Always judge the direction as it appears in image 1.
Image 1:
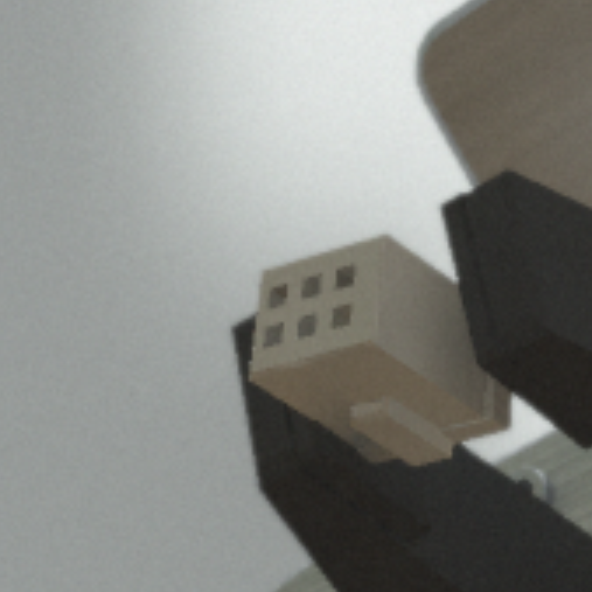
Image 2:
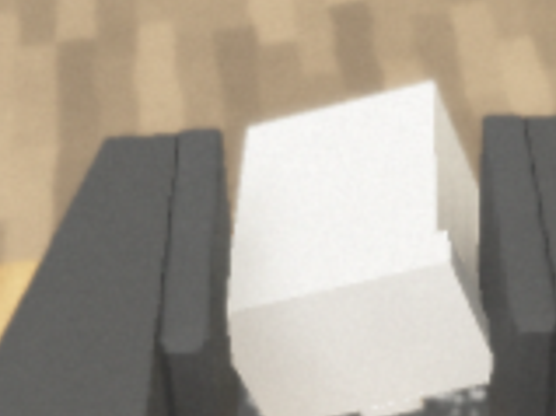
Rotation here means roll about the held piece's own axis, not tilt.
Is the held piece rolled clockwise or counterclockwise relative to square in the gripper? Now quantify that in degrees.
Clockwise, 18 degrees
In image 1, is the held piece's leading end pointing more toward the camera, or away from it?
Toward
